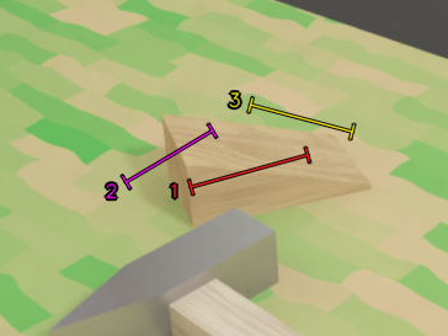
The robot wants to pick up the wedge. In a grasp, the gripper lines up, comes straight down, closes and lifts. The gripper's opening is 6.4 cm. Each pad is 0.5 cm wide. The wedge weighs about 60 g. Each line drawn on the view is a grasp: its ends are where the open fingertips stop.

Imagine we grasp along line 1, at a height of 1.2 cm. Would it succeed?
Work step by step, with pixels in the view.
Open fingertips: (190, 187) and (307, 155)
Way in: a finger hits the wedge at (183, 150).
Answer: No.
